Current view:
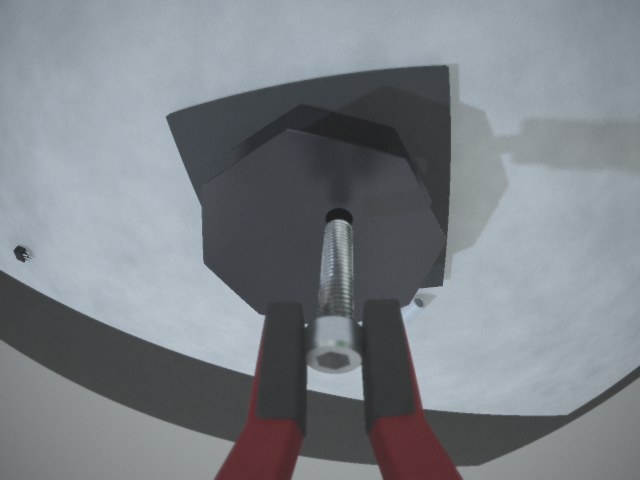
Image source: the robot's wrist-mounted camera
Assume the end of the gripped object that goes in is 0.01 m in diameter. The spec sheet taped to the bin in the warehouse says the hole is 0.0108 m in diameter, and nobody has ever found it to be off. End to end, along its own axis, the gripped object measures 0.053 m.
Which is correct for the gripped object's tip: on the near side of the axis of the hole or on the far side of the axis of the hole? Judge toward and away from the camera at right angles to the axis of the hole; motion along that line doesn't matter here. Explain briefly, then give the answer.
Leading end at (338, 230), hole at (339, 219)
Gap along the axis ≈ 11.3 mm
Pushed straight in, it lands at (339, 212)
Its miss has a component of 7.3 px to the near side
Scale that way ≈ 2.13 px/mm
Offset = 7.3 / 2.13 = 3.4 mm
Answer: near side
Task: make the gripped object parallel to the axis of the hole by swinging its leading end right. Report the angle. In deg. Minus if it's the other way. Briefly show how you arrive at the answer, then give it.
Leading end at (338, 230)
50 mm back along its center line: (333, 351)
If it were straight, that would be at (331, 353)
The difference has a component of 2.5 px right
At about 4.07 px/mm, that's 2.5 / 4.07 = 0.6 mm
Its rear end leans asin(0.6 / 50) = 1° that way, so its leading end points left
Answer: 1
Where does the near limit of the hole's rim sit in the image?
(339, 208)
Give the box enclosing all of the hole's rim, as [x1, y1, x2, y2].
[325, 208, 353, 230]
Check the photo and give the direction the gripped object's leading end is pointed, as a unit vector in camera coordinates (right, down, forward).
[0.05, -0.62, 0.78]
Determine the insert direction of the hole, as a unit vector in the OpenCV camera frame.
[0.07, -0.63, 0.77]
